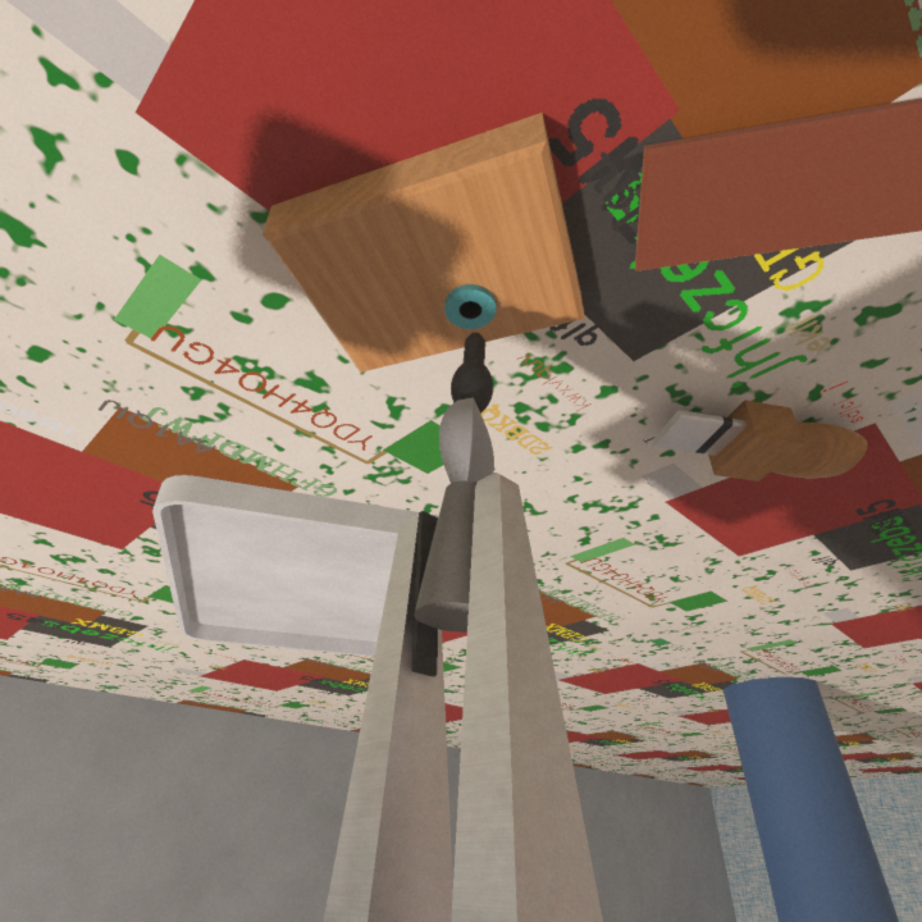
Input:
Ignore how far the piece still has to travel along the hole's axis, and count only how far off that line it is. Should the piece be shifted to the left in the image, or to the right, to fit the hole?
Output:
It should be shifted to the left.
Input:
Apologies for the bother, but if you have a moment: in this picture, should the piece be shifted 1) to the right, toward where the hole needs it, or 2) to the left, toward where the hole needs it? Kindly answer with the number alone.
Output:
2
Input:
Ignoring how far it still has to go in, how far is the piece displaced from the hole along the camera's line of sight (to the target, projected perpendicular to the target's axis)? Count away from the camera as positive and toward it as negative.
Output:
-2.2 mm
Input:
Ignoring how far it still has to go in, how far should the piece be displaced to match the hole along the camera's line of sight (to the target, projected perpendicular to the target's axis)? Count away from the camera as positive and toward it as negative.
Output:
+2.2 mm
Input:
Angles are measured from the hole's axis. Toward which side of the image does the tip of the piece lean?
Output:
Right
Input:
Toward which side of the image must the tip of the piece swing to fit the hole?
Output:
Left
